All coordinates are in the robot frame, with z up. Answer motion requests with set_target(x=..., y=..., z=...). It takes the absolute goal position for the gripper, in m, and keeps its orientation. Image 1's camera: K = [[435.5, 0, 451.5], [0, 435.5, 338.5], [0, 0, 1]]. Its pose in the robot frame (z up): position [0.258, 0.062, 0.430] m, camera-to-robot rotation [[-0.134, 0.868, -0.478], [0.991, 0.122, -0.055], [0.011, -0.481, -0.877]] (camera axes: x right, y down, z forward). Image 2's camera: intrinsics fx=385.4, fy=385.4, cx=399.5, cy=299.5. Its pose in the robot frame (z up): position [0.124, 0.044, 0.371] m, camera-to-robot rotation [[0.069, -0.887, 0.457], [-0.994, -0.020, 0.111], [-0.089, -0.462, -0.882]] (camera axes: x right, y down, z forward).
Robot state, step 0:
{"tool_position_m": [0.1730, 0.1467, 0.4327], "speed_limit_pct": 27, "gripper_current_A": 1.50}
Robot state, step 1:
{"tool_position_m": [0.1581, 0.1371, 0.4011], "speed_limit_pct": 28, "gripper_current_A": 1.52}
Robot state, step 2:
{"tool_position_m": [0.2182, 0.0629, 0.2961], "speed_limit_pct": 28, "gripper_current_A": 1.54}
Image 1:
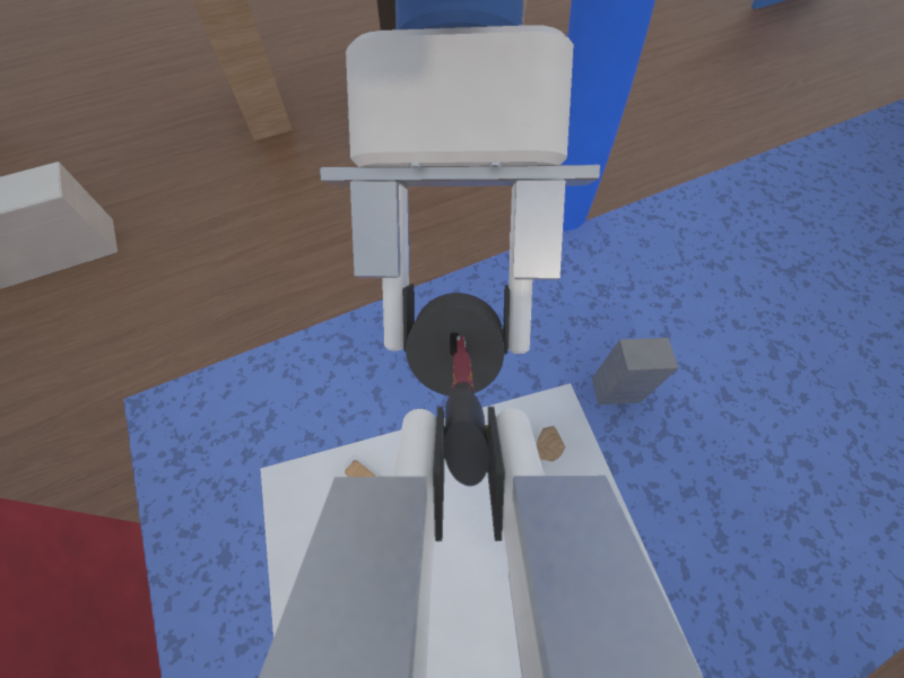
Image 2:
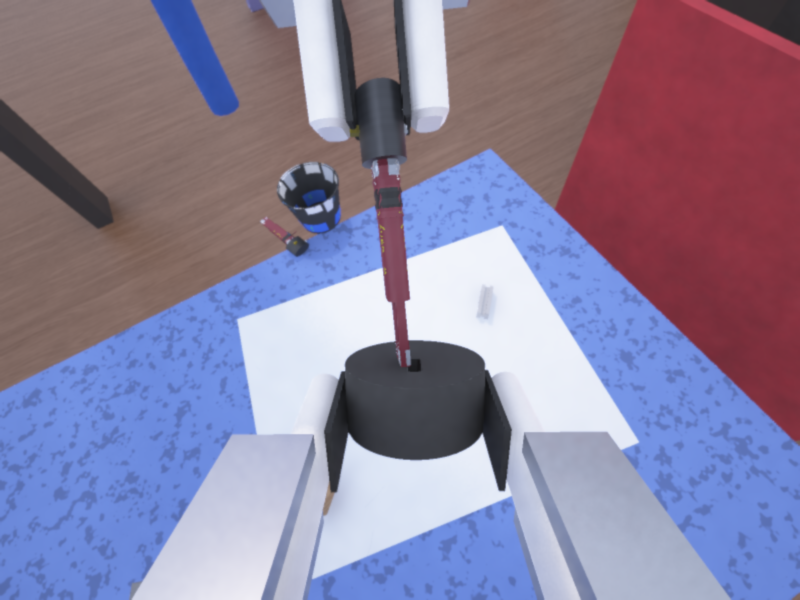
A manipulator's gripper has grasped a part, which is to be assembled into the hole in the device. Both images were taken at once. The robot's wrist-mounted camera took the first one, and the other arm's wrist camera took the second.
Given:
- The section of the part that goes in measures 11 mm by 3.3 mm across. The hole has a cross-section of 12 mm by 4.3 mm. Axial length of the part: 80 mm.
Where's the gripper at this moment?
[0.2182, 0.0629, 0.2961]

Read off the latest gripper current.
1.54 A

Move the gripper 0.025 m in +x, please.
set_target(x=0.2432, y=0.0629, z=0.2961)

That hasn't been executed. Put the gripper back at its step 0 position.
set_target(x=0.1730, y=0.1467, z=0.4327)
